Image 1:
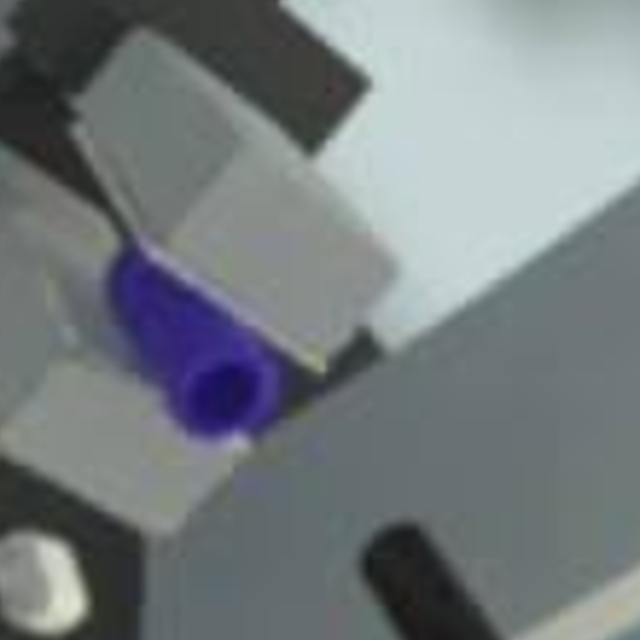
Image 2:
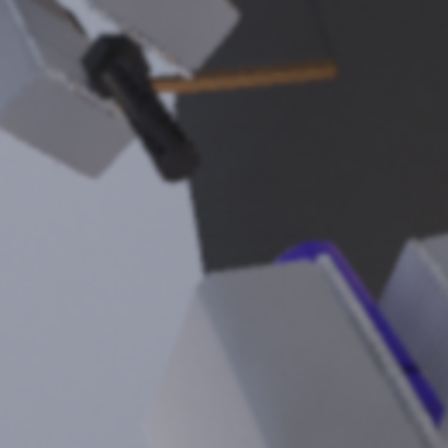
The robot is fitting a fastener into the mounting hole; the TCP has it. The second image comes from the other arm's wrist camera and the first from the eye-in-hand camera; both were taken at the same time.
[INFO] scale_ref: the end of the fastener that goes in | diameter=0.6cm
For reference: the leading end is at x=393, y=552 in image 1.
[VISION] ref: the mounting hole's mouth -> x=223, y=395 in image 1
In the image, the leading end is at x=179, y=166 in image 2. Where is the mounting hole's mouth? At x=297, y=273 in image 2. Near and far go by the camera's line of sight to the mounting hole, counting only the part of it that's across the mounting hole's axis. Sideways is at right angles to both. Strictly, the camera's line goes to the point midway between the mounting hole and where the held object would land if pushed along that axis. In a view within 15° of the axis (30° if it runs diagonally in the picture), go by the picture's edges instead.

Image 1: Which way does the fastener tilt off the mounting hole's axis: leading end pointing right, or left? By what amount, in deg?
0°
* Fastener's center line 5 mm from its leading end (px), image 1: x=421, y=595
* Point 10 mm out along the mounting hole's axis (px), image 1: x=263, y=460
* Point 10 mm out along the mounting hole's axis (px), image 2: x=259, y=214
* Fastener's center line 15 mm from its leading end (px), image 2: x=141, y=104
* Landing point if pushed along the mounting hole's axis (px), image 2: x=259, y=300
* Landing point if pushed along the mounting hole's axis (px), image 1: x=276, y=380
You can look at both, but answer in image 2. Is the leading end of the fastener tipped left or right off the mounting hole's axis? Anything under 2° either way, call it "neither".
neither
